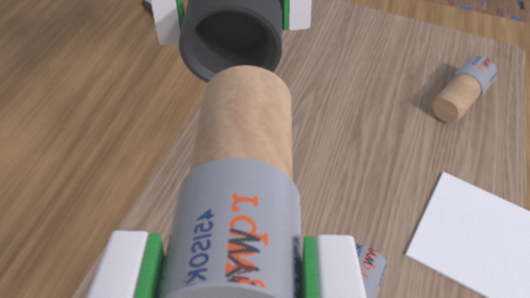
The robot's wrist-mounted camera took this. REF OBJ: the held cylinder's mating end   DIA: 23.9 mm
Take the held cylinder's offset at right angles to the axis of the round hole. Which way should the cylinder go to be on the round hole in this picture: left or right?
left
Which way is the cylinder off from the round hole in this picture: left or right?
right
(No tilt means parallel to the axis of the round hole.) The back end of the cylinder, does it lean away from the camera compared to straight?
No
